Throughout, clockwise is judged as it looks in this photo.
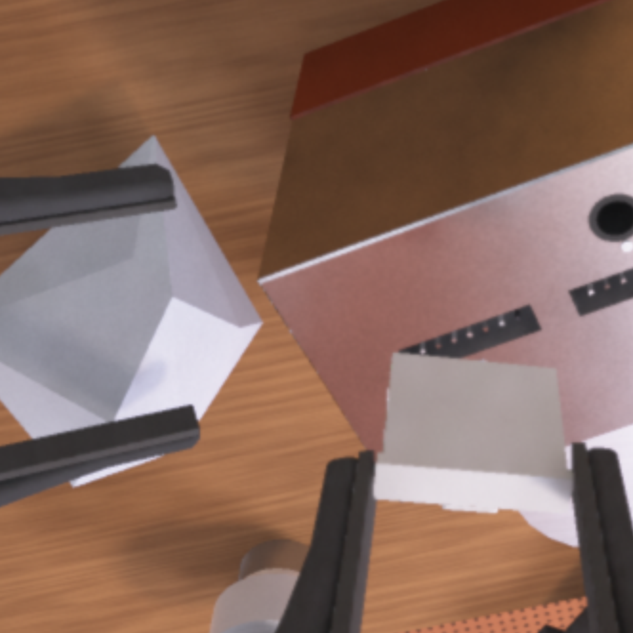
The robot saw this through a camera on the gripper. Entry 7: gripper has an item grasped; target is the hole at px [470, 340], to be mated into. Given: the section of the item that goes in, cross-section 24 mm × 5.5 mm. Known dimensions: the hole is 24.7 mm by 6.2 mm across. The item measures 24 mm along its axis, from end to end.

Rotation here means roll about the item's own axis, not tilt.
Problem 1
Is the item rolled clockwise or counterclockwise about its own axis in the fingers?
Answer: Clockwise
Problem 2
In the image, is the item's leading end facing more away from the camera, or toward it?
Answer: Away
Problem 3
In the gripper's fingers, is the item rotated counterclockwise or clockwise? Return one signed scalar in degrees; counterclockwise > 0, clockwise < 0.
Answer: -9
